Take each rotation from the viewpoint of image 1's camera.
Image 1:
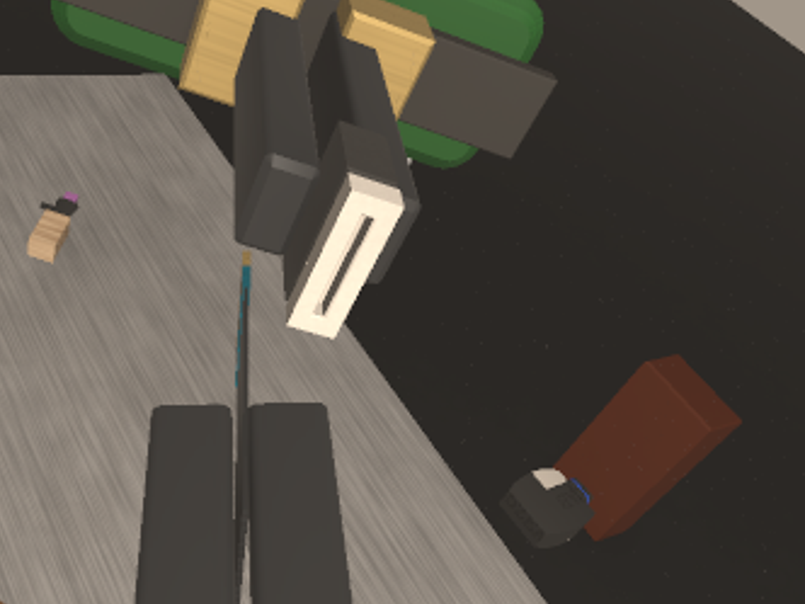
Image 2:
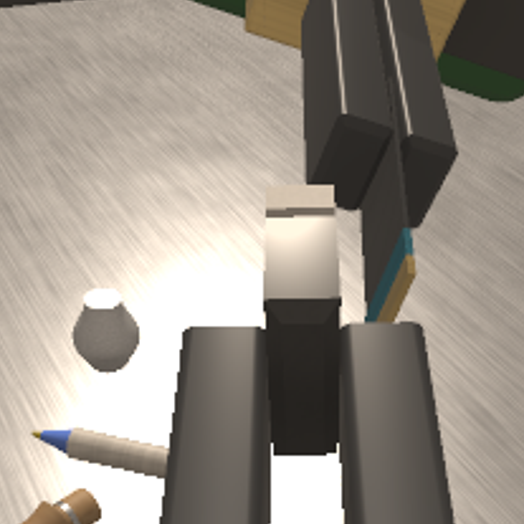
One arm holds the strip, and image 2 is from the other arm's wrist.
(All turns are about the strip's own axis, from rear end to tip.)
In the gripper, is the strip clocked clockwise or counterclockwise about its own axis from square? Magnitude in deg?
Clockwise, 4°

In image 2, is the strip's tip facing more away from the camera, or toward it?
Toward
